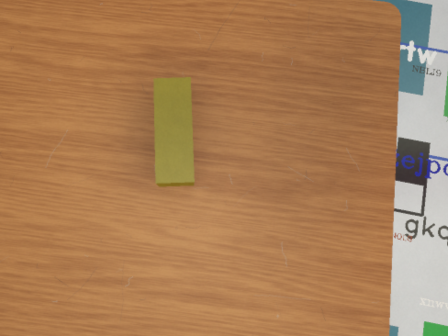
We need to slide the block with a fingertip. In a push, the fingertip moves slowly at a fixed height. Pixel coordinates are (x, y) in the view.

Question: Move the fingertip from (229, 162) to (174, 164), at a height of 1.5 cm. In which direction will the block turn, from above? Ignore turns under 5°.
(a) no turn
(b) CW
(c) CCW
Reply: b
